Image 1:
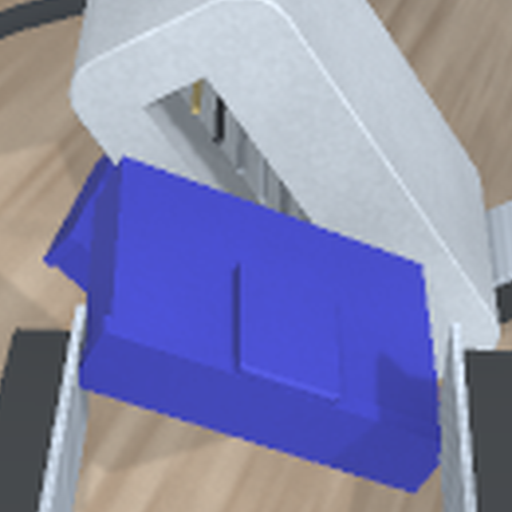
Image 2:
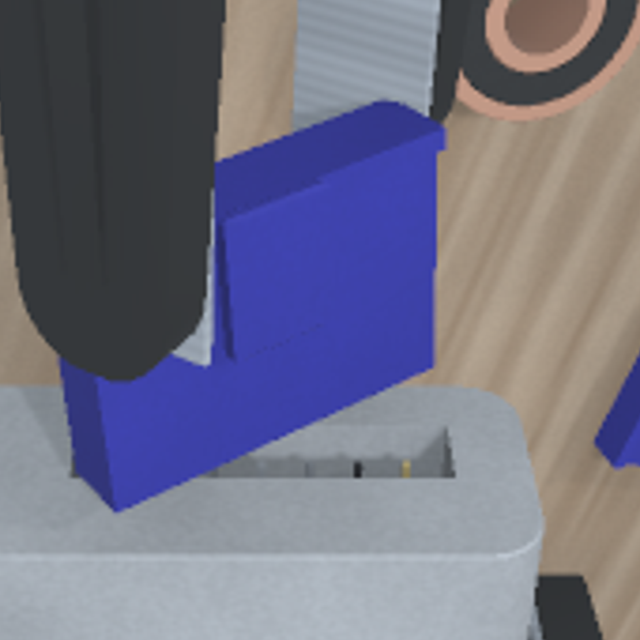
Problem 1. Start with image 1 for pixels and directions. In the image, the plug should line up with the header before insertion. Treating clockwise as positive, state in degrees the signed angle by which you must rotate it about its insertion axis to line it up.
+32.6°
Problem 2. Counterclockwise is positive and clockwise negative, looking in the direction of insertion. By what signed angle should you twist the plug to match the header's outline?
-32.6°
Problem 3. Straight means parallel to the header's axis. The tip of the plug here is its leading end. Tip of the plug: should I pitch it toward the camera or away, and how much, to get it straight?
Away, 3.3°
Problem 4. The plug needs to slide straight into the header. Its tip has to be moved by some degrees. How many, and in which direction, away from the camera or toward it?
3.3 degrees, away from the camera.
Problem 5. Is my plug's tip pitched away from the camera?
No.
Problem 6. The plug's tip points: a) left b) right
a
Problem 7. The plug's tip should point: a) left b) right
b
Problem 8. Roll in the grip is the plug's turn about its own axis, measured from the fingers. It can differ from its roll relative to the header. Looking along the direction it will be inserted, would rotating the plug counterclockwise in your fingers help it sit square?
Yes
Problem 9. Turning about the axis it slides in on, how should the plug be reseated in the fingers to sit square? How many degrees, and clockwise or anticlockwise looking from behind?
24.9 degrees anticlockwise
